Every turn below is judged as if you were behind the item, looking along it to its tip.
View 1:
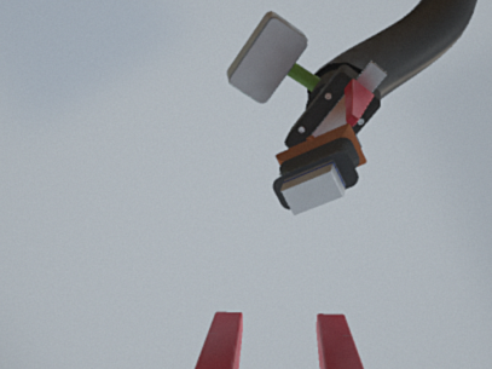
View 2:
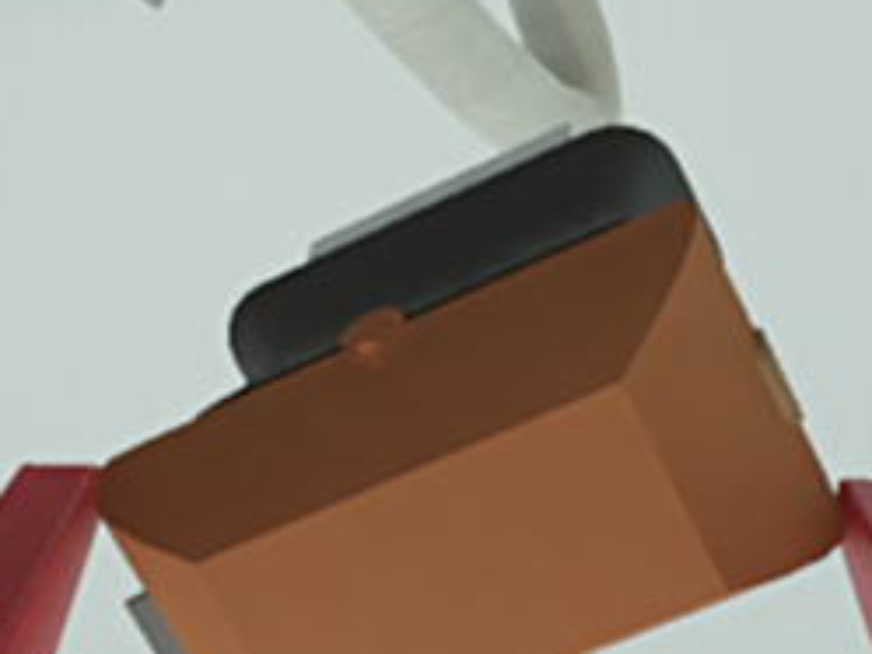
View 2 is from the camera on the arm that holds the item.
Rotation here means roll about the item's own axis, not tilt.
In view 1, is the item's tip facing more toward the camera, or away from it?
toward

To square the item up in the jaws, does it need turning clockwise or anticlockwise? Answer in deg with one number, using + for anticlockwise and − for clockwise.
-27

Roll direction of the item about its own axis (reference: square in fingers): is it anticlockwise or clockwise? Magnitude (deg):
anticlockwise, 27°
